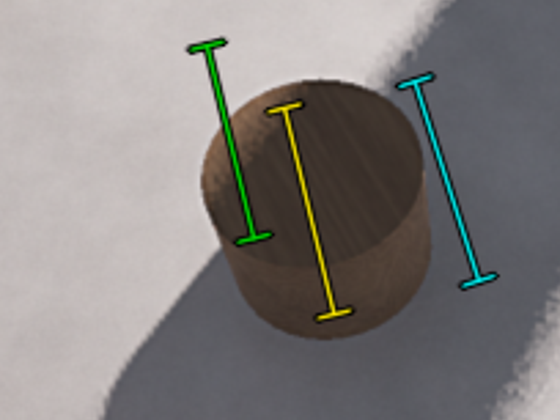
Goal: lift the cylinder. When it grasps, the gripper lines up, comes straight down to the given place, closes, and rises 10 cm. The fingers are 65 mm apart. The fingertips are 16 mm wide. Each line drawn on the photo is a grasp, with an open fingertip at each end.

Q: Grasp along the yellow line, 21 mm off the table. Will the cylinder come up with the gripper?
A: Yes
